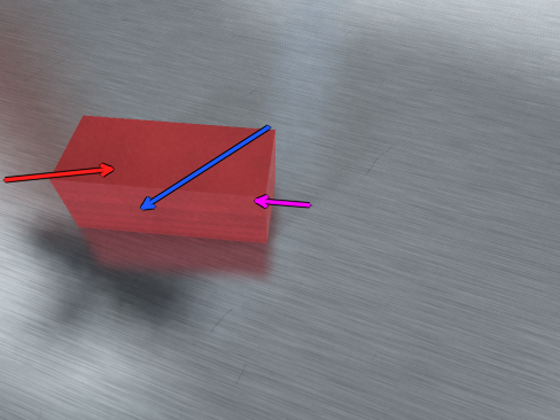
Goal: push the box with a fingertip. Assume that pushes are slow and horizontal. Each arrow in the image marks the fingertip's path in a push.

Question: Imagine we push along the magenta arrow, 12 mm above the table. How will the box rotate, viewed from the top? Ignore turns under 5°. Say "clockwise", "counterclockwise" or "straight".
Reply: straight
